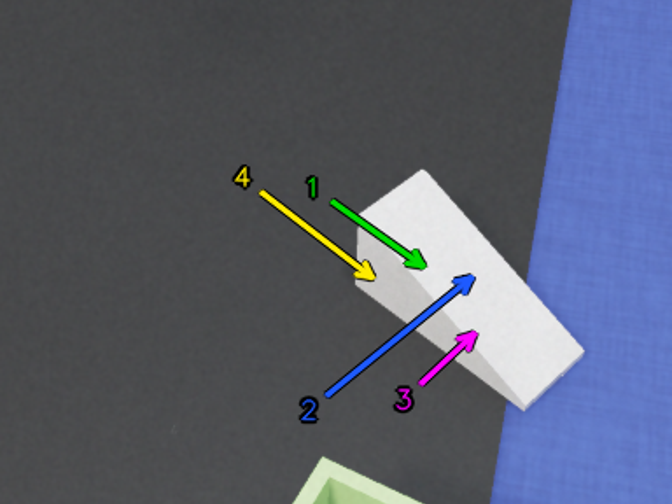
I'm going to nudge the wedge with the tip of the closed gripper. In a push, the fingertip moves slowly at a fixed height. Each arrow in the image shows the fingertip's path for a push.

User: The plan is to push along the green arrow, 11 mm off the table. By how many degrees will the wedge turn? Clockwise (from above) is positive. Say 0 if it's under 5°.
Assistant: 0
